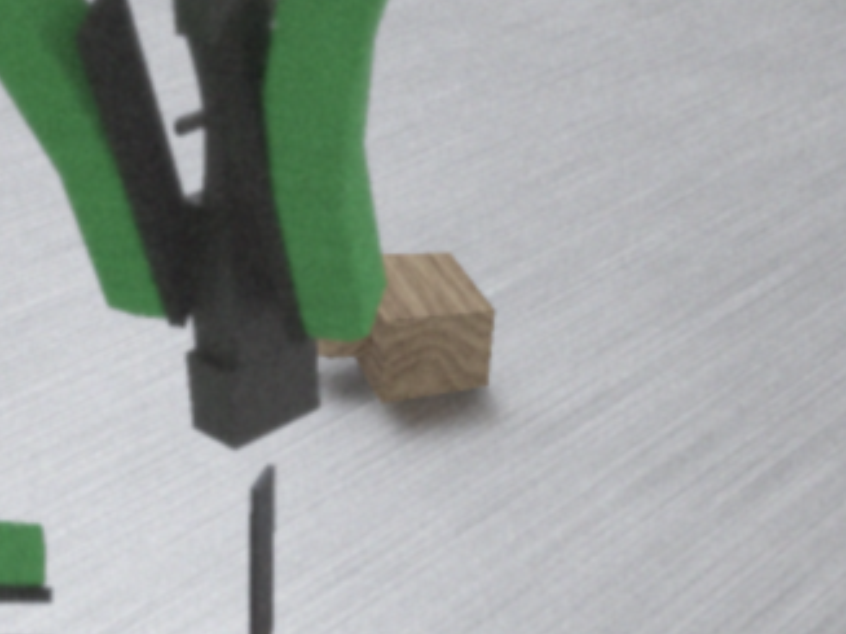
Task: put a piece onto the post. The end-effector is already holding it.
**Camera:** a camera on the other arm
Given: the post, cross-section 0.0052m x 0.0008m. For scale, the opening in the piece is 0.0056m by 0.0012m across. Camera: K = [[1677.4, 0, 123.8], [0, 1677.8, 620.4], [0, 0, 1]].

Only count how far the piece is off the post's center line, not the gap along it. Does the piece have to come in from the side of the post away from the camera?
No

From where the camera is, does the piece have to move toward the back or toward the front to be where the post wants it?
back

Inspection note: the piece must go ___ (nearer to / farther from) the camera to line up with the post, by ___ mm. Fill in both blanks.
Farther from, 2 mm

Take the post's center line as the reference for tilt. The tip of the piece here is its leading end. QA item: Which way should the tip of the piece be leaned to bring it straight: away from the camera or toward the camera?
The tip should be leaned 2° toward the camera.

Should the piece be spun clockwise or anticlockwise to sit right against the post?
anticlockwise

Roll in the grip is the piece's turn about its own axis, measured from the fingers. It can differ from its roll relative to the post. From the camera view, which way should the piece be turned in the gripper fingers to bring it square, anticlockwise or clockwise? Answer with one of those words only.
anticlockwise

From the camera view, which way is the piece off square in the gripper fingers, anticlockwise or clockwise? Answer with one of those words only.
clockwise

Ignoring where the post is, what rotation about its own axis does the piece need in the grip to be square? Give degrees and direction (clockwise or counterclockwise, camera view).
29° counterclockwise

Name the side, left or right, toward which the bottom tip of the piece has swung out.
right
